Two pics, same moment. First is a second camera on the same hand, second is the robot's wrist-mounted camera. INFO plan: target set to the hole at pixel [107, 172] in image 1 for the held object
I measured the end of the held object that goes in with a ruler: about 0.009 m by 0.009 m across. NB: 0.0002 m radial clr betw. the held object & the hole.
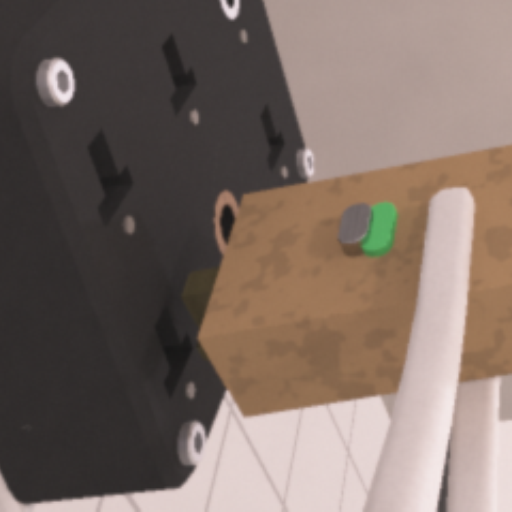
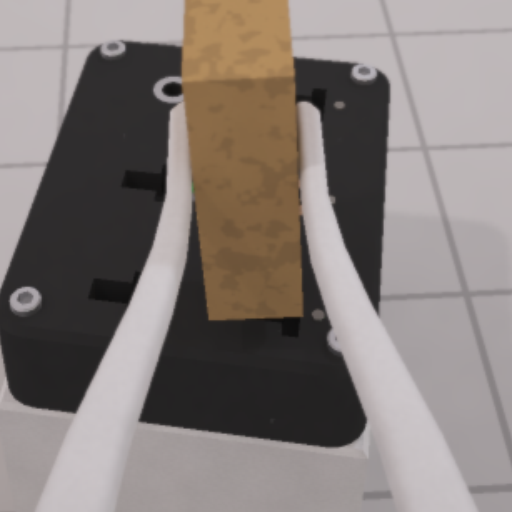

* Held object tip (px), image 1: [198, 309]
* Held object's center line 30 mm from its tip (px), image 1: [430, 268]
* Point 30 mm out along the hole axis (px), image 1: [360, 139]
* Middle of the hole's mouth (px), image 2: [118, 291]
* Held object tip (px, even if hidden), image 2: [255, 282]
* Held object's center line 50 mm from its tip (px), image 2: [237, 39]
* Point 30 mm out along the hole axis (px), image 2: [107, 160]
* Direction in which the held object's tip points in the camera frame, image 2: [0.07, 0.79, 0.61]
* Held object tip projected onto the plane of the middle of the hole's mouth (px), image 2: [255, 296]
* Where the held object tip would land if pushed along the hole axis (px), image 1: [170, 312]
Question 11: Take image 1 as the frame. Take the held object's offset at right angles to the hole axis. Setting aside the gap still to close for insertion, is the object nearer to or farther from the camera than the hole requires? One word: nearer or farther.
farther
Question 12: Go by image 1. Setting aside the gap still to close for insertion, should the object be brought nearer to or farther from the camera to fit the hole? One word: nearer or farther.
nearer
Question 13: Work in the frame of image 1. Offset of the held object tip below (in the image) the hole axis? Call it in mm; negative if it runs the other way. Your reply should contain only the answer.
17.4
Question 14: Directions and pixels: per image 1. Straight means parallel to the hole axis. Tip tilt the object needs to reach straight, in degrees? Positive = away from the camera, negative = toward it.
-2°
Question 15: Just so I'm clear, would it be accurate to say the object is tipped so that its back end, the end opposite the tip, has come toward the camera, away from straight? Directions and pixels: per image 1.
Yes
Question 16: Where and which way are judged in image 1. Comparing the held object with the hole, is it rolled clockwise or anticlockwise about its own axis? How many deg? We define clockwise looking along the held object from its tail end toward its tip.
Anticlockwise, 9°
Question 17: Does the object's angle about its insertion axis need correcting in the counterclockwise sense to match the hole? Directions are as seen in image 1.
No.
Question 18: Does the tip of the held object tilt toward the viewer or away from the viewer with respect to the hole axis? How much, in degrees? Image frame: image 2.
0°
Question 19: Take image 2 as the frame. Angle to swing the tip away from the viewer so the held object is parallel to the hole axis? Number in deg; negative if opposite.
0
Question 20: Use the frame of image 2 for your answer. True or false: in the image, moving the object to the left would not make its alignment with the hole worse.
True
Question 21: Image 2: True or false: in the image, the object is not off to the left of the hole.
True
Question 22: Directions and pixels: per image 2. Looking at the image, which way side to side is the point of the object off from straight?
Right
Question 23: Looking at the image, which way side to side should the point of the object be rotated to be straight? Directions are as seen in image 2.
Left
